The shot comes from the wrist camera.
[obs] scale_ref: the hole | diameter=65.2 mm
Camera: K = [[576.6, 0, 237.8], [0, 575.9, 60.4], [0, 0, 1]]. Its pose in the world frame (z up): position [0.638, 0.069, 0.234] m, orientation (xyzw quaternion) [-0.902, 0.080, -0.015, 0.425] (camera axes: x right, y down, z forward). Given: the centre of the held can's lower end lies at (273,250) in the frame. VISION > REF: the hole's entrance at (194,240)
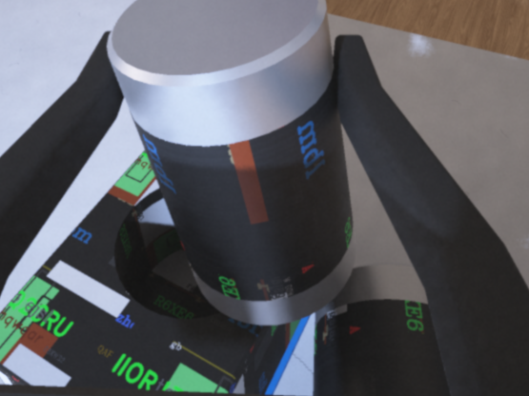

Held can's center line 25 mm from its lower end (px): (262,208)
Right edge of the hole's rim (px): (272,233)
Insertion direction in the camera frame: [0.04, 0.77, 0.64]
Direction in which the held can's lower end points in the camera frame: [0.19, 0.81, 0.56]
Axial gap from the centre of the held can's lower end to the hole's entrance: 5.4 mm
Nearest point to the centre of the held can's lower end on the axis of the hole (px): (192,233)
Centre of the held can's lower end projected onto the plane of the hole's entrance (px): (273,258)
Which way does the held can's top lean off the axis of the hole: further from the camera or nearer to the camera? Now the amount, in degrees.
6° further
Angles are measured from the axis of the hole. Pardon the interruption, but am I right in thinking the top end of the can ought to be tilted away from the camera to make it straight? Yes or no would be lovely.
No
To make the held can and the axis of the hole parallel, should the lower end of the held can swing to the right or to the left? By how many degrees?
8° left
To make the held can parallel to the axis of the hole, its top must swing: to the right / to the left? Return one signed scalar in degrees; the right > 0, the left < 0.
8
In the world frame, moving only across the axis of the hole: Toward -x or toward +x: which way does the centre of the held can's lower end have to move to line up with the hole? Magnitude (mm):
30.5 mm -x
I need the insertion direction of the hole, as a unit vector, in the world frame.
[0.00, 0.00, -1.00]
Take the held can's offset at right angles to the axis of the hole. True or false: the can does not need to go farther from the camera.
False
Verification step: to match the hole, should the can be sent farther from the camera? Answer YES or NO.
YES
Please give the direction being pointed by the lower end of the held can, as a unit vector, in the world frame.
[0.14, -0.11, -0.98]
